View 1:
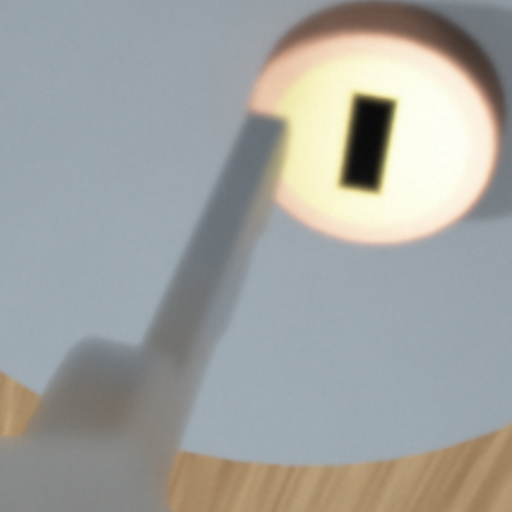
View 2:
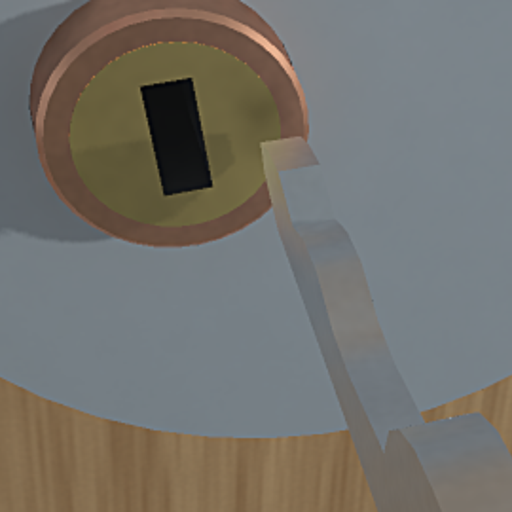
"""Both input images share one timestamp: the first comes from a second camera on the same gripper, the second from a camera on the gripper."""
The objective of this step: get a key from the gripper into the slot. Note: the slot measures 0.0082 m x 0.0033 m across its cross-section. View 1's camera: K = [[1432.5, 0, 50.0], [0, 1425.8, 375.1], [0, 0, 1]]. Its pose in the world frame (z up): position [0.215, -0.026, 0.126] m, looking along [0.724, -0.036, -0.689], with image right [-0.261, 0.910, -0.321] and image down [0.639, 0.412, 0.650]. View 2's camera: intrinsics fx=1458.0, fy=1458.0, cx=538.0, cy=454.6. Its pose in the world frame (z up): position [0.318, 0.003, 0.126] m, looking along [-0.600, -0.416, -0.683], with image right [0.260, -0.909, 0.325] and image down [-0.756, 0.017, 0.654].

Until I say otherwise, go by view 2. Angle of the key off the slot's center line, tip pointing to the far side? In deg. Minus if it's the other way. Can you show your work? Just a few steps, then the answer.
Tip at (282, 154)
30 mm back along its center line: (404, 473)
If it were straight, that would be at (402, 455)
The difference has a component of 18.3 px to the far side
At about 13.77 px/mm, that's 18.3 / 13.77 = 1.3 mm
Its back end leans asin(1.3 / 30) = 2° that way, so its tip points to the near side
So: -2
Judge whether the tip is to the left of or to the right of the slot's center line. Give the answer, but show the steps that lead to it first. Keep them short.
Tip at (282, 154), slot at (177, 138)
Gap along the axis ≈ 2.8 mm
Pushed straight in, it lands at (273, 132)
Its miss has a component of 92.4 px right
Scale that way ≈ 15.36 px/mm
Offset = 92.4 / 15.36 = 6.0 mm
So: right
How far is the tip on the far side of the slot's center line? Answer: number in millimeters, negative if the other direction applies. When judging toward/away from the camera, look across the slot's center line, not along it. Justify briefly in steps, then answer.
View 2: tip at (282, 154), slot at (177, 138)
View 1: tip at (271, 139), slot at (367, 144)
Let g be the gap along the axis, d the offset away from view 2's camera, and s the offset to the right in view 2
s ≈ 6.0 mm
In view 2 it looks 2.6 mm out along the axis: 0.51 g + 0.86 d - 0.05 s = 2.6
In view 1 it looks 1.4 mm out along the axis: 0.55 g - 0.81 d + 0.21 s = 1.4
Solving: g = 2.8 mm, d = 1.7 mm
So: 1.7
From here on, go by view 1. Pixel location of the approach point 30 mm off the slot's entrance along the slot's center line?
(274, 437)
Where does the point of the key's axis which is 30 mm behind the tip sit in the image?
(153, 417)
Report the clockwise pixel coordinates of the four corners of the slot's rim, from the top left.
(351, 89), (400, 97), (382, 196), (335, 188)
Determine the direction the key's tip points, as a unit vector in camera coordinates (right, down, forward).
[0.32, -0.62, 0.72]
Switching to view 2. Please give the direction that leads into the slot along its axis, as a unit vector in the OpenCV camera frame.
[-0.32, -0.65, 0.68]
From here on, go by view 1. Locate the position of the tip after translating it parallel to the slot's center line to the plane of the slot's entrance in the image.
(280, 118)
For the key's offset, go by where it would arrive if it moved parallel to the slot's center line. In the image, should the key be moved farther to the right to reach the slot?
Yes
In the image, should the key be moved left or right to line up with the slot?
Right
